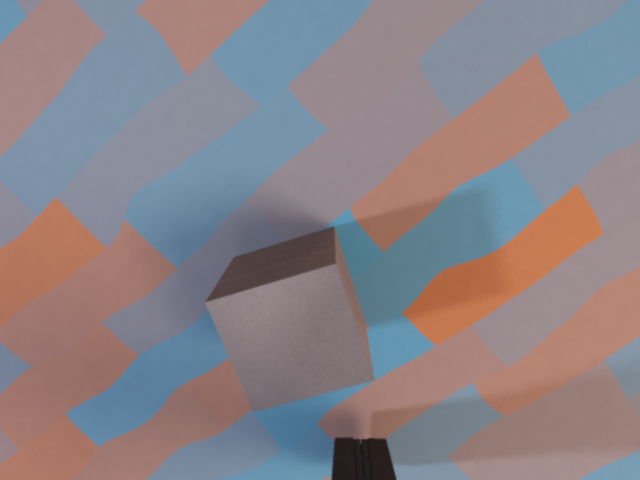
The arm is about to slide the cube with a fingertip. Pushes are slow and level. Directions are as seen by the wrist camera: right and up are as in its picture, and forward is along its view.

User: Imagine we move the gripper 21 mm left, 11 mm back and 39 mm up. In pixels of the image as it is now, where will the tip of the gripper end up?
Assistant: (284, 341)

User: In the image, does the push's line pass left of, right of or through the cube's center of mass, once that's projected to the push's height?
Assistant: Left of it

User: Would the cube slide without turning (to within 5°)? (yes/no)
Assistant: no

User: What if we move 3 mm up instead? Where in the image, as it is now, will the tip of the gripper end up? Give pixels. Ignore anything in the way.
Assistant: (359, 453)
